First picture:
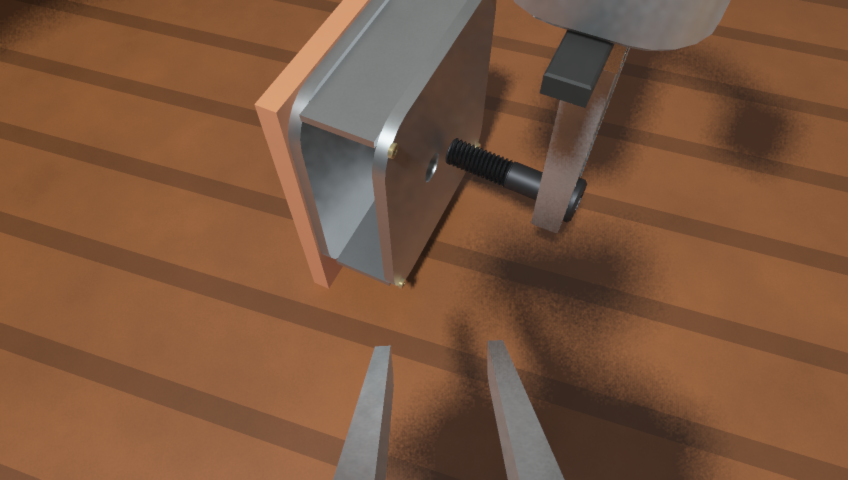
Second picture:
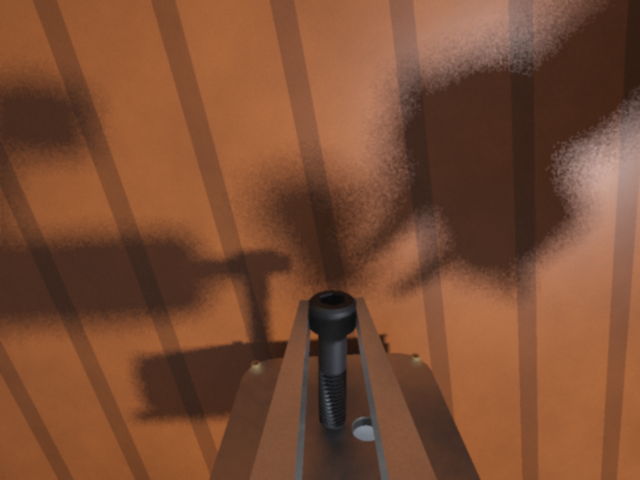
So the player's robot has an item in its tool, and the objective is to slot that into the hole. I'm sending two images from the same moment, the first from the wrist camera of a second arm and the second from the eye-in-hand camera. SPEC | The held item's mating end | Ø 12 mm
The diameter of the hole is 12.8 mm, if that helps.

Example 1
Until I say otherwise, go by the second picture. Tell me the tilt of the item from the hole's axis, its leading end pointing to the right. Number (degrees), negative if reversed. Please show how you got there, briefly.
Leading end at (332, 419)
50 mm back along its center line: (332, 316)
If it were straight, that would be at (326, 316)
The difference has a component of 6.2 px to the right
At about 2.55 px/mm, that's 6.2 / 2.55 = 2.4 mm
Its back end leans asin(2.4 / 50) = 3° that way, so its leading end points to the left
So: -3
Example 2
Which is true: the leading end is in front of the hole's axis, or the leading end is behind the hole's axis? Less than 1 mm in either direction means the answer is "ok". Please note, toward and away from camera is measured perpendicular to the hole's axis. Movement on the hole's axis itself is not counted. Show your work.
The second picture: leading end at (332, 419), hole at (366, 428)
The first picture: leading end at (451, 150), hole at (432, 167)
Let g be the gap along the axis, d the offset away from the second picture's camera, and s the offset to the right in the second picture
s ≈ -14.5 mm
In the second picture it looks 3.1 mm out along the axis: 0.7 g + 0.71 d + 0.04 s = 3.1
In the first picture it looks 5.2 mm out along the axis: 0.97 g + 0.2 d - 0.16 s = 5.2
Solving: g = 2.4 mm, d = 2.8 mm
So: Behind
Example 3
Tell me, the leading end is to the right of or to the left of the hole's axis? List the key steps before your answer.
Leading end at (332, 419), hole at (366, 428)
Gap along the axis ≈ 2.4 mm
Pushed straight in, it lands at (332, 423)
Its miss has a component of 33.7 px to the left
Scale that way ≈ 2.33 px/mm
Offset = 33.7 / 2.33 = 14.5 mm
So: Left
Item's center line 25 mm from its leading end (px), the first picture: (504, 172)
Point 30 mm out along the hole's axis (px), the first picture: (500, 192)
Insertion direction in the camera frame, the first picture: [-0.90, -0.37, 0.23]
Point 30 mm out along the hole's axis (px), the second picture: (365, 368)
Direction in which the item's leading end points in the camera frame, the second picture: [0.01, 0.95, 0.30]
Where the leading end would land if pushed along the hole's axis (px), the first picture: (446, 148)
